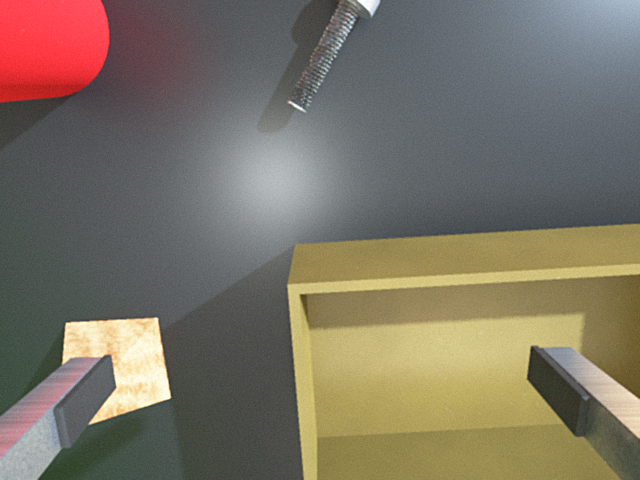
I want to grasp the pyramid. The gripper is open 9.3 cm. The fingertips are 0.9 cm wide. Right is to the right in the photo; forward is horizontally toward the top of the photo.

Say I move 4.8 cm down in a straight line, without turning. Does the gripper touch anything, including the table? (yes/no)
no
